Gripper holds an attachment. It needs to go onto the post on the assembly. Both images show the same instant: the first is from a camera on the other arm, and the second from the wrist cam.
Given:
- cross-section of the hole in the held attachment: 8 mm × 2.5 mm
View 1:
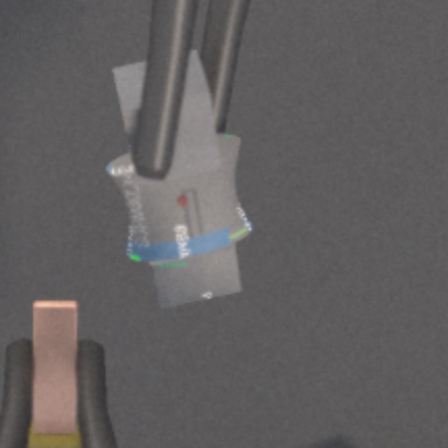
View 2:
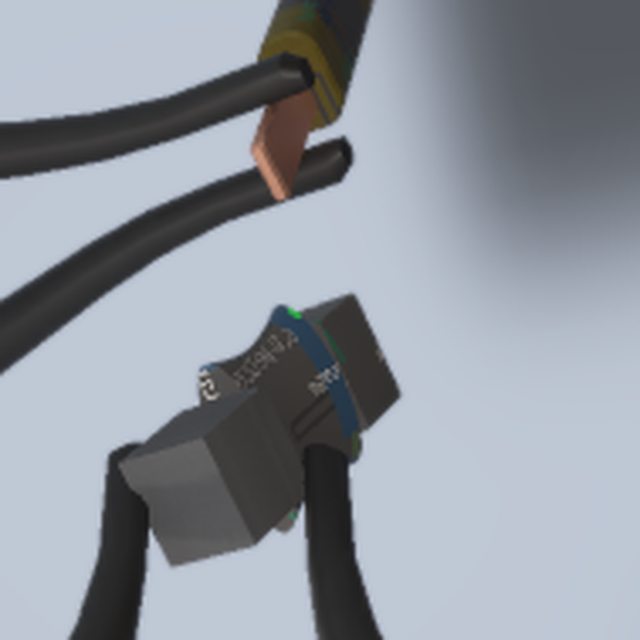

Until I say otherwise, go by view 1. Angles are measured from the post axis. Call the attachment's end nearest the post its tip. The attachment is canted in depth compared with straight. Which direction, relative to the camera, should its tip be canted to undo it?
Toward the camera

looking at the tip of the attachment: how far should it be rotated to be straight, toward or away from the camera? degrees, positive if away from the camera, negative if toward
-15°

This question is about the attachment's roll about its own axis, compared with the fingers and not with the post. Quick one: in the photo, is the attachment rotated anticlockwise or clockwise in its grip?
It's rotated anticlockwise in its grip.

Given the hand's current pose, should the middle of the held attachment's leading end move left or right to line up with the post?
left

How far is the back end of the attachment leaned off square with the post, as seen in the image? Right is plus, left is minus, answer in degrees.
-12°
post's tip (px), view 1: (55, 301)
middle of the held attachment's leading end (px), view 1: (196, 284)
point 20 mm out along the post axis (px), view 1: (56, 190)
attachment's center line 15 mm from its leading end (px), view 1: (184, 214)
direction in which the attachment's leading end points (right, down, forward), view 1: [0.21, 0.70, 0.68]
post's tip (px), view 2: (269, 174)
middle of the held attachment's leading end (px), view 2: (351, 352)
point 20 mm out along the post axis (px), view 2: (241, 256)
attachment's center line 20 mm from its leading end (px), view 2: (274, 423)
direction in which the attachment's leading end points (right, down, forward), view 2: [0.46, -0.40, 0.79]
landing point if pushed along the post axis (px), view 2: (354, 337)
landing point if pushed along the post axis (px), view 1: (195, 303)

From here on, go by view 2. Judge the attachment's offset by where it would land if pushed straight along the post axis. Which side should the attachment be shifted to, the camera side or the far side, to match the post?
The camera side, 18 mm.
